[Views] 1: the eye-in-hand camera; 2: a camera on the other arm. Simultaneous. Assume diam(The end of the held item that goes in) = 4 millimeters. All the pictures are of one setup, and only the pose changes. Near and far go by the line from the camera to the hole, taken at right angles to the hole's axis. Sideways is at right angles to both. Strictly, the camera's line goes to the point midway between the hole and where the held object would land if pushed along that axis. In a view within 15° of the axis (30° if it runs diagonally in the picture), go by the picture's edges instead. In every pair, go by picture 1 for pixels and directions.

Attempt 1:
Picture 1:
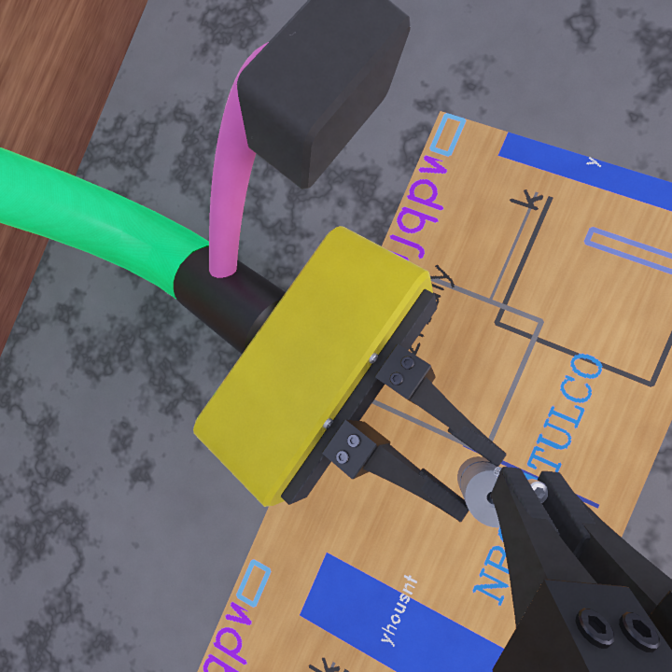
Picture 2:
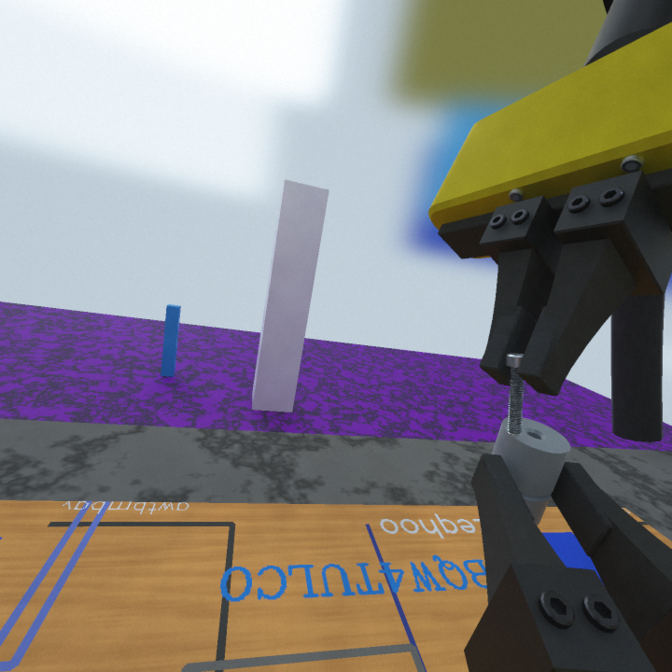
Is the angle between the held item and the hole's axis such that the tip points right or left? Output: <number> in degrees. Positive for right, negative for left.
-16
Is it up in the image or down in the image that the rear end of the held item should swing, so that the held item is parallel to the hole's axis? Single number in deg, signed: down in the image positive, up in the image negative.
-1
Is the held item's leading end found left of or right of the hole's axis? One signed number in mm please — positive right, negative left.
2.1

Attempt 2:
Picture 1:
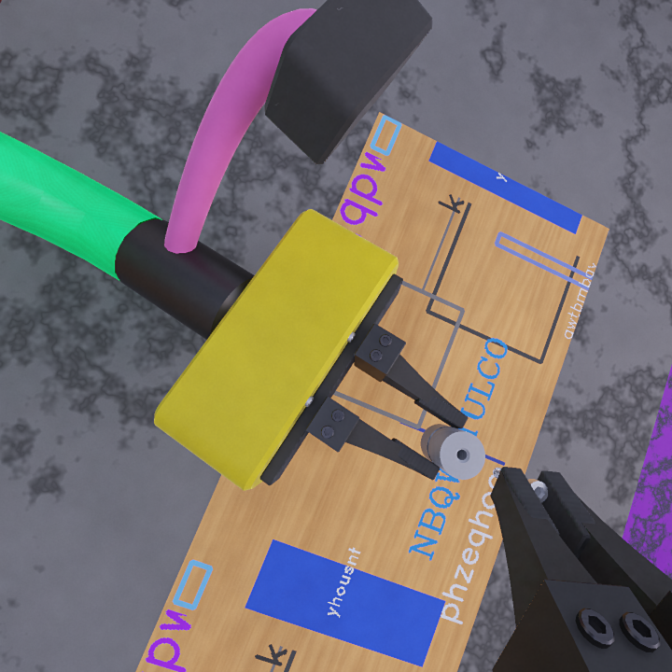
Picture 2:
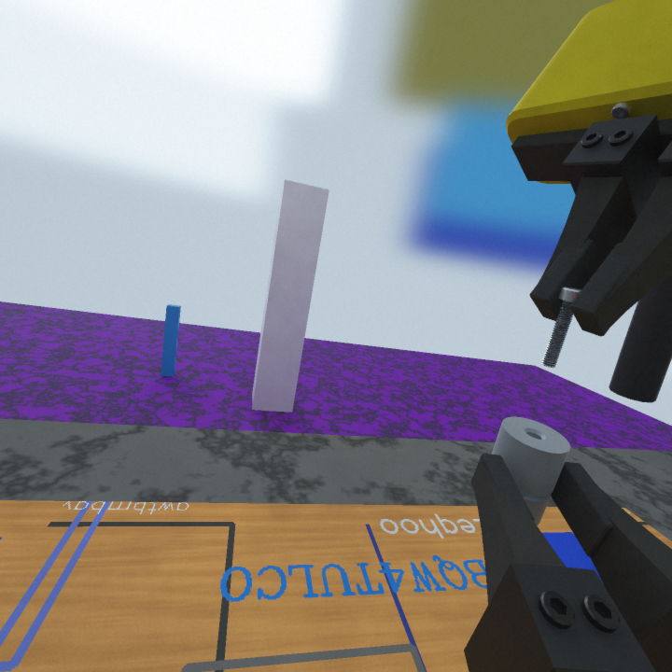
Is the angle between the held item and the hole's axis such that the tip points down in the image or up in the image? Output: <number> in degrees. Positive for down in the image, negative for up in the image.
1
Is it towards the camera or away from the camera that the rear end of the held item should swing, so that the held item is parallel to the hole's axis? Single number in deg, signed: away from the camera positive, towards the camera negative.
0

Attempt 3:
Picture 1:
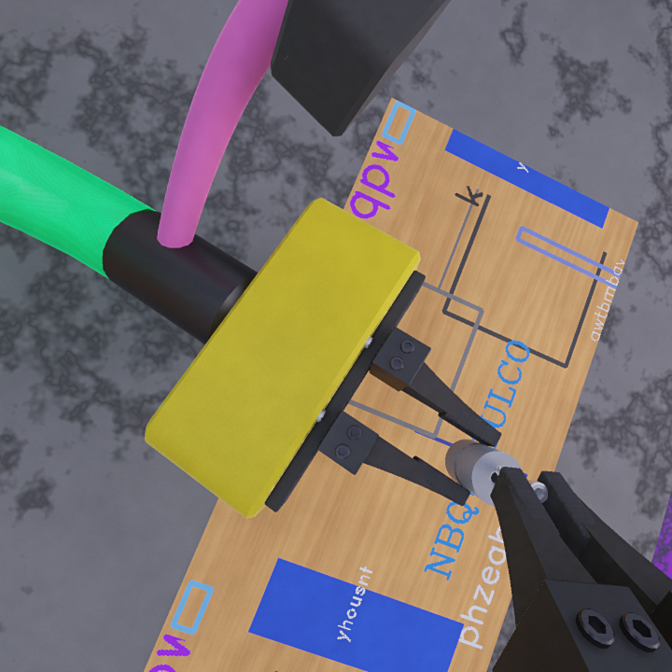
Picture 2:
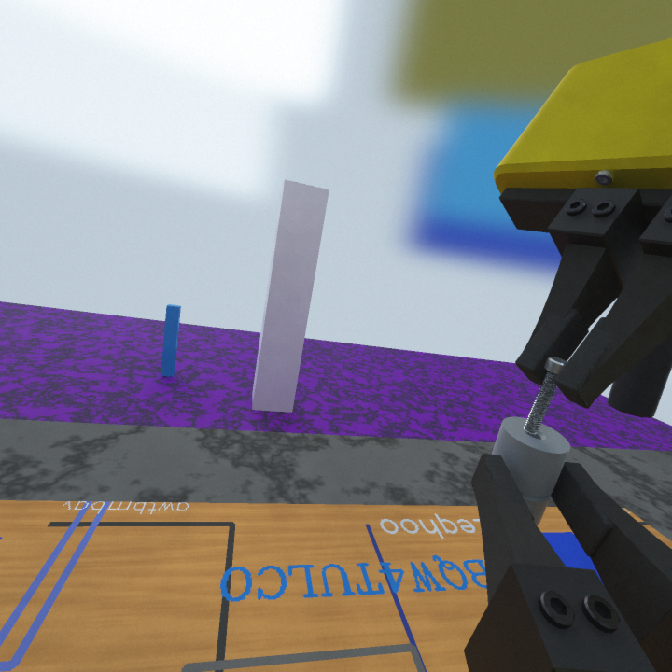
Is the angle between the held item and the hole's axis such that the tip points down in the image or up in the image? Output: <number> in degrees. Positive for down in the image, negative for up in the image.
-3
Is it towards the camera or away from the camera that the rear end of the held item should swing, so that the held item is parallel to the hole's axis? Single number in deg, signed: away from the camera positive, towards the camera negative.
1
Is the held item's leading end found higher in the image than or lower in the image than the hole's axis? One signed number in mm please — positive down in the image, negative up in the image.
-3.0

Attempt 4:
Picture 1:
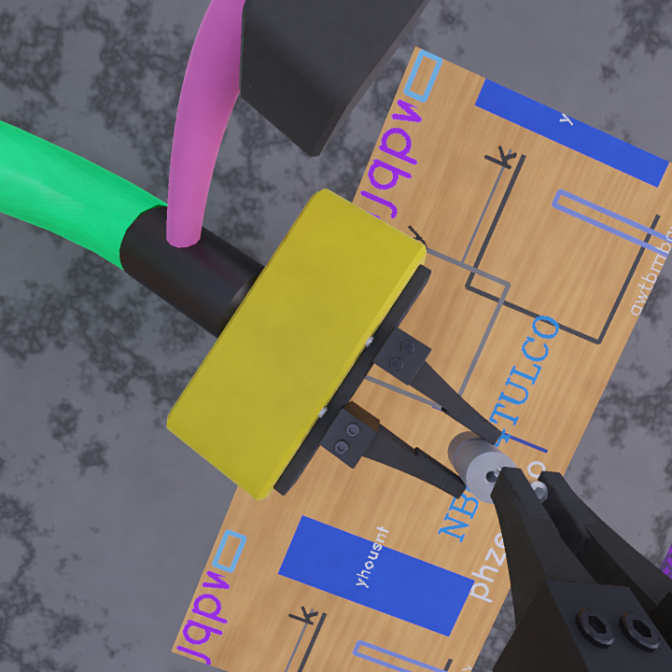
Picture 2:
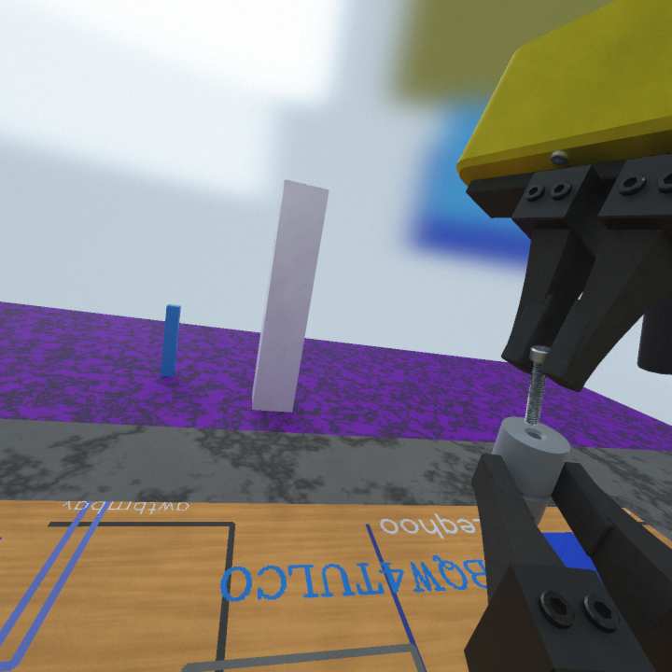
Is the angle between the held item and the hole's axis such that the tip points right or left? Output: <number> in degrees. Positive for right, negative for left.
-6
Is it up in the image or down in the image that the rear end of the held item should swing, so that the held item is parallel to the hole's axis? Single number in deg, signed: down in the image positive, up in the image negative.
8
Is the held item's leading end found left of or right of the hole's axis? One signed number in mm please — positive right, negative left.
0.5

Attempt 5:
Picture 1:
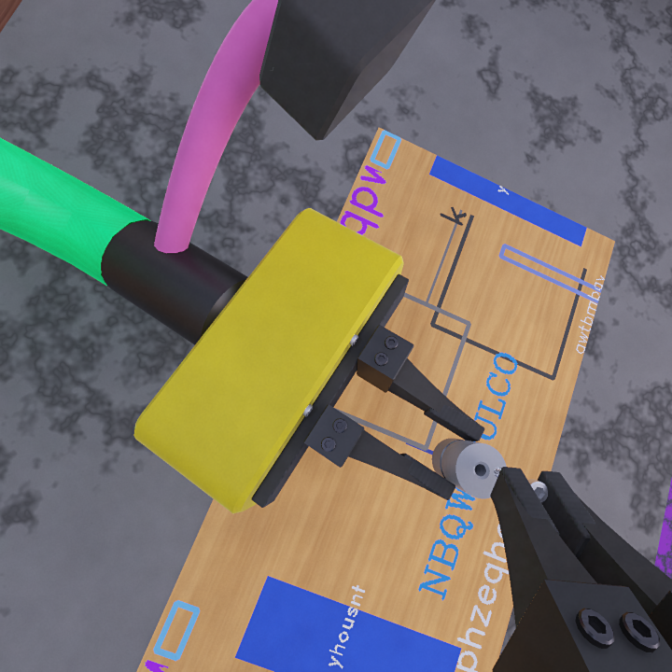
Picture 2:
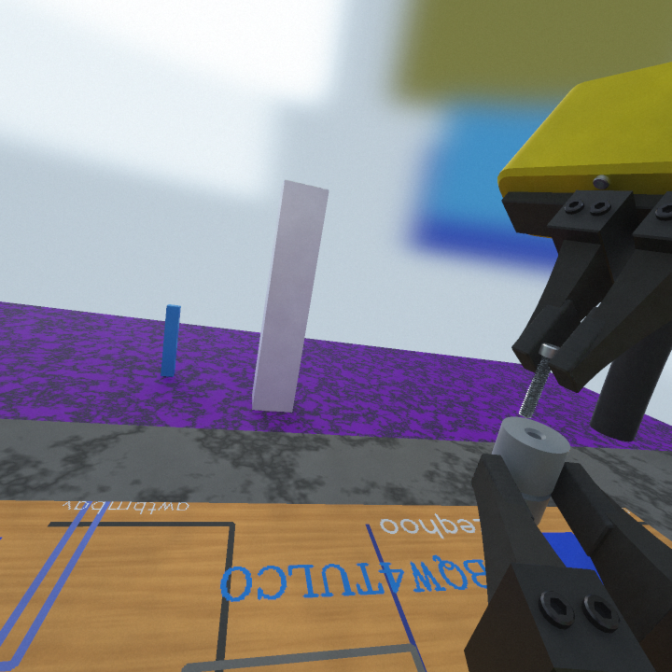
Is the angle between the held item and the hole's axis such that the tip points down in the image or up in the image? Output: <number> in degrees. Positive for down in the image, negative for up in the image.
-5
